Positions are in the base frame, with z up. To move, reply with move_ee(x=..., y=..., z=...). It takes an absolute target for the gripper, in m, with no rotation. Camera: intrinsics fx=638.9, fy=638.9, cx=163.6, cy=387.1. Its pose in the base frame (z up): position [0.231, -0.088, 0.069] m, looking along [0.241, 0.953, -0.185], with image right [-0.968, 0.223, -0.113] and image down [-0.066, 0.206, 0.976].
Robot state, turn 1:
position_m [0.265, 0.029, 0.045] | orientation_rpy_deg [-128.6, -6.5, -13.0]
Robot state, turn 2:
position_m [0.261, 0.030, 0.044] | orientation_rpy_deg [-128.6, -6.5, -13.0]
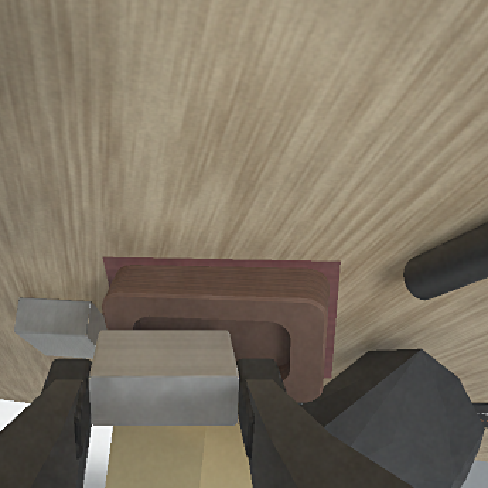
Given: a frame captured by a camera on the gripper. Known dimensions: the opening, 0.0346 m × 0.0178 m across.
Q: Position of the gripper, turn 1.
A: [0.265, 0.029, 0.045]
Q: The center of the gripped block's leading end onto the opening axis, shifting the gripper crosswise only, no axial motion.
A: move_ee(x=0.253, y=0.034, z=0.047)
